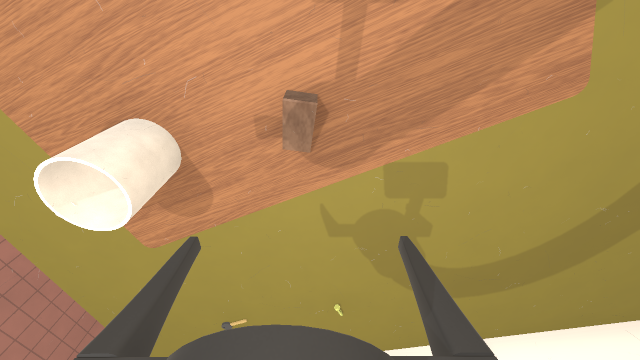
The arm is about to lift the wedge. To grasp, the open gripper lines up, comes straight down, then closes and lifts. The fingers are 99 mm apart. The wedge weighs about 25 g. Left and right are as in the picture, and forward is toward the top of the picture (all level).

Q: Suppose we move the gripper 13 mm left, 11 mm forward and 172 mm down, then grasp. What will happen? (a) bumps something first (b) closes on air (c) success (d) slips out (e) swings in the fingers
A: c

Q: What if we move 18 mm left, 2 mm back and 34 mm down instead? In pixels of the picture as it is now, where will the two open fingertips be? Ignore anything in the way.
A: [192, 204] and [355, 203]

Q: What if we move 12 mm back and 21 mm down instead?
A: [218, 232] and [386, 231]
